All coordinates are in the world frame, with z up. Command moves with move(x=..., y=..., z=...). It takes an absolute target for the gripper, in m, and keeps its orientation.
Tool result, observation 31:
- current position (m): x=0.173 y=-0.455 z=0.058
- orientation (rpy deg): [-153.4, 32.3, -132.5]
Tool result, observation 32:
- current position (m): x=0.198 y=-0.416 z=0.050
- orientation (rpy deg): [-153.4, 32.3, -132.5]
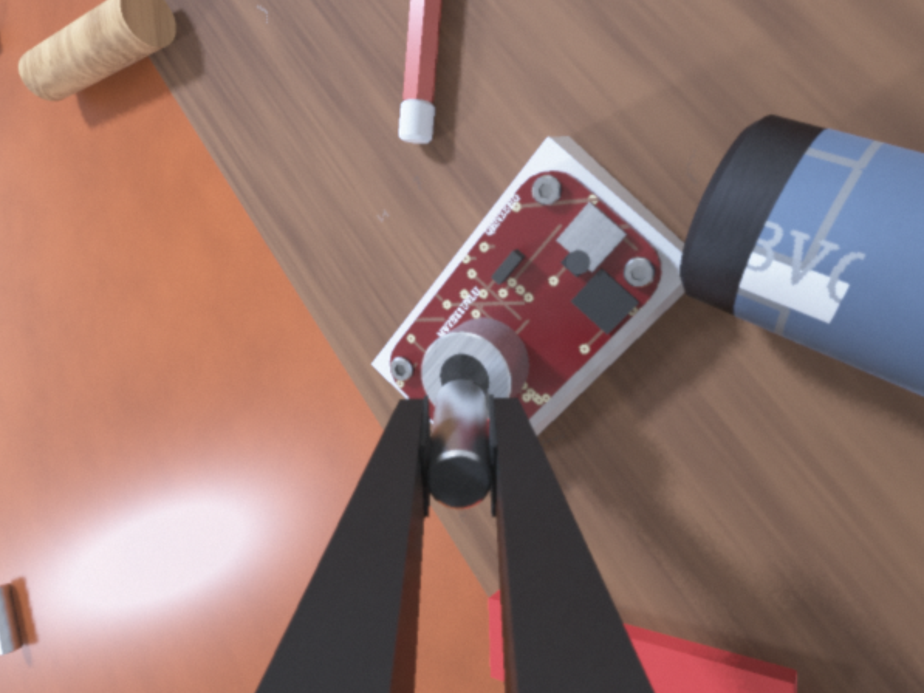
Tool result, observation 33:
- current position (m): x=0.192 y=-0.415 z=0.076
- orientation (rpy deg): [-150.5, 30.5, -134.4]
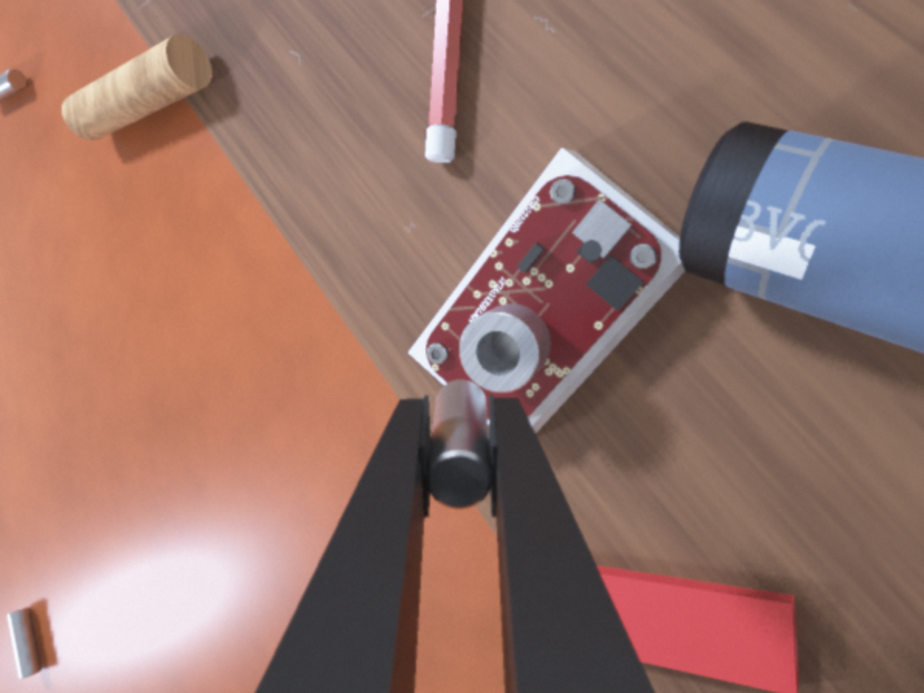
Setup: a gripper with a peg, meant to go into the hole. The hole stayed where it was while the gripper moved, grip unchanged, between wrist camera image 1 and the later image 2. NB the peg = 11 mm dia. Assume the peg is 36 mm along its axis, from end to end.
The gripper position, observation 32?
x=0.198 y=-0.416 z=0.050
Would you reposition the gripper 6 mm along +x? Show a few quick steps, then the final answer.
Now at x=0.192 y=-0.415 z=0.076
Move by x=0.006 y=0.000 z=0.000
x: 0.192 + 0.006 = 0.198
y: -0.415 + 0.000 = -0.415
z: 0.076 + 0.000 = 0.076
Final answer: move(x=0.198, y=-0.415, z=0.076)
